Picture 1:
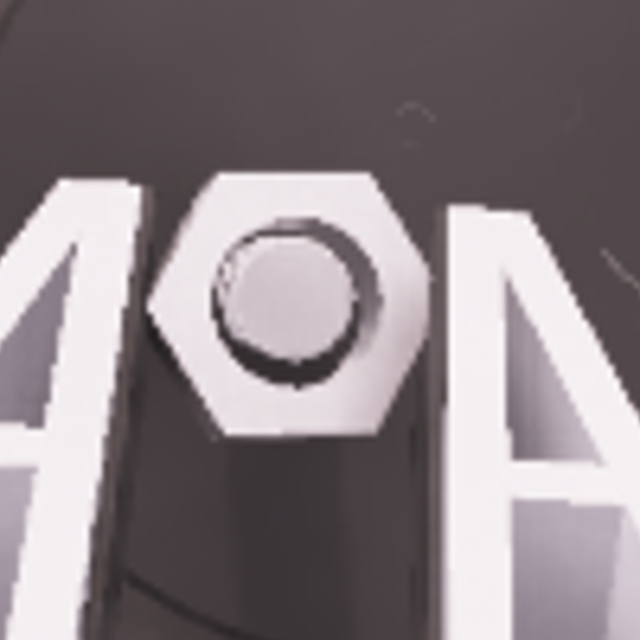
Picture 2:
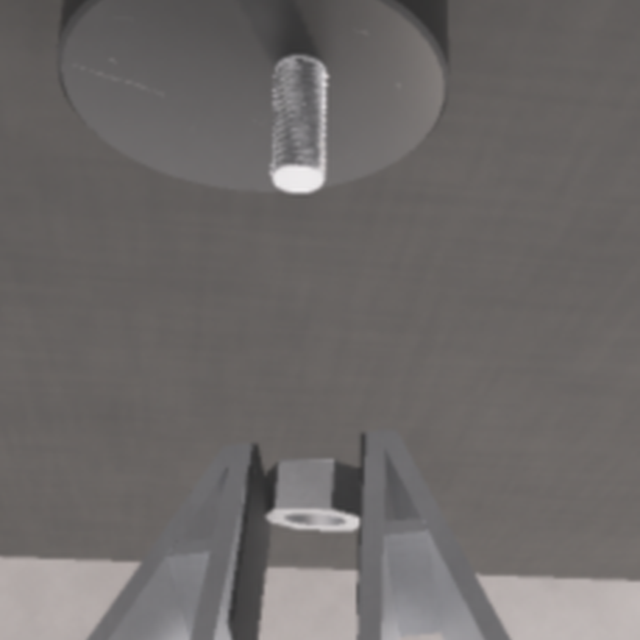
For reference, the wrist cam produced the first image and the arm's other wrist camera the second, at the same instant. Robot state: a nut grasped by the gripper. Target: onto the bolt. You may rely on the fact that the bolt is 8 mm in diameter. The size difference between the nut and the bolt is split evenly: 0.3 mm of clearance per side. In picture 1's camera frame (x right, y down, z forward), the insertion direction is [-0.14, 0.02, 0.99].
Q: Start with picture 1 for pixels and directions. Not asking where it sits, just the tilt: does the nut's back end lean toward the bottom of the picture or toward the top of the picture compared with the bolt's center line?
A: Up

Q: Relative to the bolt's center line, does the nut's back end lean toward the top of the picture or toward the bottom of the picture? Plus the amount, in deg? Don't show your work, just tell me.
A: Up, 5°

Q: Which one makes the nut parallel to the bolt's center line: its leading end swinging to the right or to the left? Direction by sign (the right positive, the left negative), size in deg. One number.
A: 4

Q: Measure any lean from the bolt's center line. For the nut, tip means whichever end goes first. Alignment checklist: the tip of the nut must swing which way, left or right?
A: right

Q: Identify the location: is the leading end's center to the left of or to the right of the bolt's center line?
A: Left
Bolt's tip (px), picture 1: (293, 298)
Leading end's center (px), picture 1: (278, 311)
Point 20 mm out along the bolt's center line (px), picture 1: (316, 305)
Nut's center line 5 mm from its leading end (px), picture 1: (292, 304)
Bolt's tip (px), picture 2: (297, 179)
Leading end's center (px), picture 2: (318, 470)
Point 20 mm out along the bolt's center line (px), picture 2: (294, 300)
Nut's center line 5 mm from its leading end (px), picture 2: (315, 506)
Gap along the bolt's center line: 46.1 mm
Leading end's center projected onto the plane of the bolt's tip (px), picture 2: (324, 178)
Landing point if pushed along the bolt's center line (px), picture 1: (231, 295)
